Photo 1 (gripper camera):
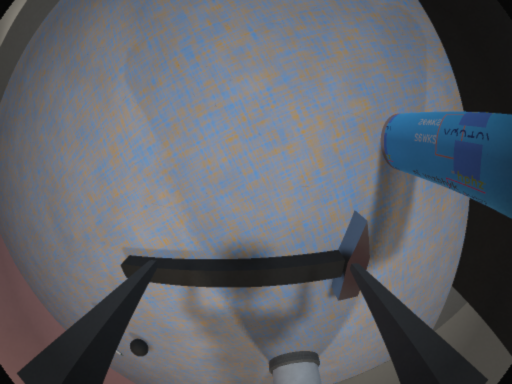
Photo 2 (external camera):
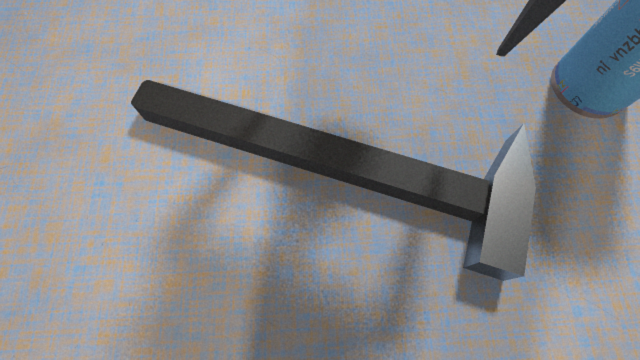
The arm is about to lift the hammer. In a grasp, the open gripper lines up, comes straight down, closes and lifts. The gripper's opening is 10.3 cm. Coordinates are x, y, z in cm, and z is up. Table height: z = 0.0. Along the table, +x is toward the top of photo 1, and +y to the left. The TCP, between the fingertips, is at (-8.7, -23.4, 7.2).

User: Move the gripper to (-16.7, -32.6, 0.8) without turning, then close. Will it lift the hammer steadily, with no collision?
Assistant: Yes.

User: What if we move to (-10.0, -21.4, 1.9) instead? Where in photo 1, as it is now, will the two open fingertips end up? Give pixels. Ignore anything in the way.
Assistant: (167, 234) and (295, 239)

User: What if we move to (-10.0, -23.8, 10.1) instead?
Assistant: (151, 320) and (372, 318)

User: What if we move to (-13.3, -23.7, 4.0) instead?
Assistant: (192, 284) and (323, 285)

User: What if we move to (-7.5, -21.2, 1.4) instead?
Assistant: (163, 203) and (294, 206)
